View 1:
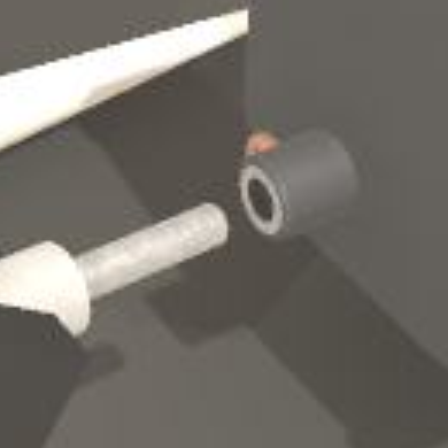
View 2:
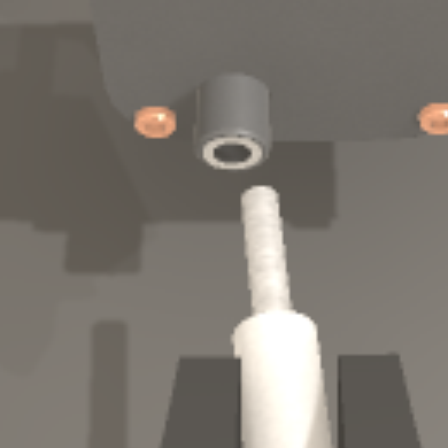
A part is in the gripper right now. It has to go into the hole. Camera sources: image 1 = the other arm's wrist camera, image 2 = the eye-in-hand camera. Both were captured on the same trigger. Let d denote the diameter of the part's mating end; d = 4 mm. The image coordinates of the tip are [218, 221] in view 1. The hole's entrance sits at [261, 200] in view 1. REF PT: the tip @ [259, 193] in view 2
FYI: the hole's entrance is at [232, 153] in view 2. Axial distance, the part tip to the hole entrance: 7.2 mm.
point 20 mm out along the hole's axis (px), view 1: [82, 272]
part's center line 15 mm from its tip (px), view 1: [88, 276]
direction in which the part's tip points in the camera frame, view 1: [0.81, -0.39, 0.45]
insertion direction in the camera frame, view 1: [0.86, -0.39, 0.33]
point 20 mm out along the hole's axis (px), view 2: [229, 309]
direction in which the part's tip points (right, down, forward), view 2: [-0.10, -0.73, 0.68]
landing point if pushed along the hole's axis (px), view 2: [259, 139]
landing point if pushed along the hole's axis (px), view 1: [282, 195]
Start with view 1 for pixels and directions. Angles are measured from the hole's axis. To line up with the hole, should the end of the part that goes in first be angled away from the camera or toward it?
toward
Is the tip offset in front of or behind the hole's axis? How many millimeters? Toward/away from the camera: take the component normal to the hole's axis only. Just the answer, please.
4.2 mm in front
